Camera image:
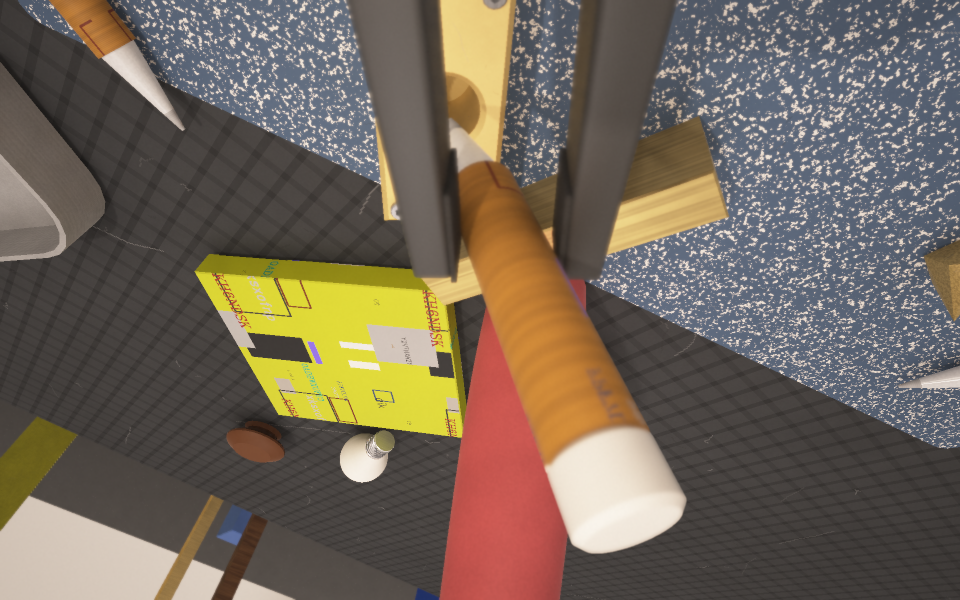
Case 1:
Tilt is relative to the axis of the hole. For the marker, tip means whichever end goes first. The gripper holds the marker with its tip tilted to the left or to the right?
The tip is tilted to the left.
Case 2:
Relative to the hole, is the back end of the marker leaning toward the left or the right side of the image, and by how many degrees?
Toward the right side, 9 degrees
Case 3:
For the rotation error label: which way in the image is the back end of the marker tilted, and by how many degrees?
Right, 9°
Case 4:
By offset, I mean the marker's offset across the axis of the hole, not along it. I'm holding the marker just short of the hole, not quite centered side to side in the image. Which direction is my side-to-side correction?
Leftward.
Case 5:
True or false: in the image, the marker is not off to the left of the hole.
True
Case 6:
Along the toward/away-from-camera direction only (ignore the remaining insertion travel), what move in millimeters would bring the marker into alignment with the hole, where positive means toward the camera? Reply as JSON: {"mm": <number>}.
{"mm": -7.1}
